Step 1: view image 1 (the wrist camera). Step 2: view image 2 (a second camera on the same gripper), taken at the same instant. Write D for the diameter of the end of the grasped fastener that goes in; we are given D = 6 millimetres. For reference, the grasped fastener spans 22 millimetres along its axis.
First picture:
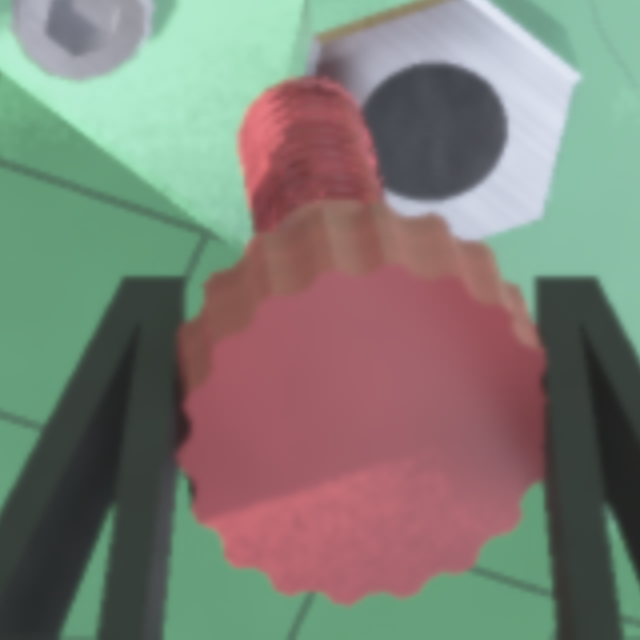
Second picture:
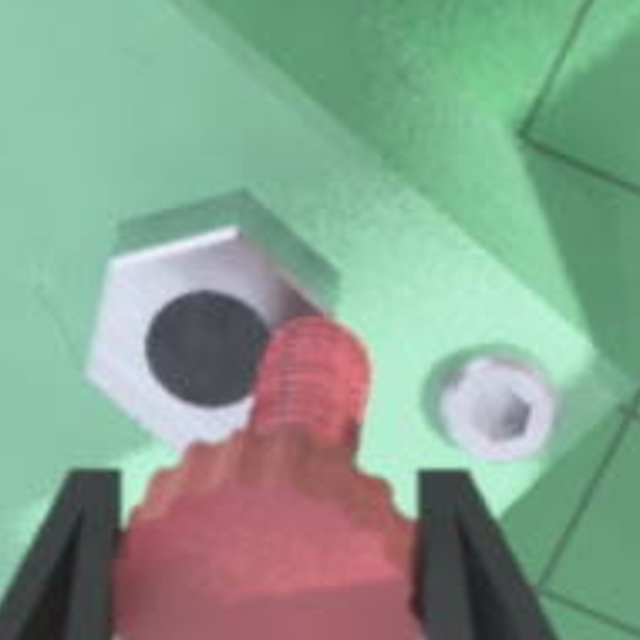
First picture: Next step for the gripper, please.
Swing the grasped fastener's rear end 3 degrees to the left, pivoting on its tip. Move the grasped fastener 5.8 mm to the right and 1.3 mm further from the camera. Then push it straight in.
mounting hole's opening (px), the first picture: [432, 132]
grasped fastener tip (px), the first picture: [301, 132]
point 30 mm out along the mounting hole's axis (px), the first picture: [520, 578]
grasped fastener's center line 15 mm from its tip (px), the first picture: [344, 326]
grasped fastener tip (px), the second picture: [318, 364]
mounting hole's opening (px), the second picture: [208, 349]
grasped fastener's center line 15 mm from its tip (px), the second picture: [282, 530]
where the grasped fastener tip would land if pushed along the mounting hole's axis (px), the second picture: [318, 361]
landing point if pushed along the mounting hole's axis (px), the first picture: [301, 129]
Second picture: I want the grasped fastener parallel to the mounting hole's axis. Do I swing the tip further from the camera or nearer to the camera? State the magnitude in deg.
1 degree further
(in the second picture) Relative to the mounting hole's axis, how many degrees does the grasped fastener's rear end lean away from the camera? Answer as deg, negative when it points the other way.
1
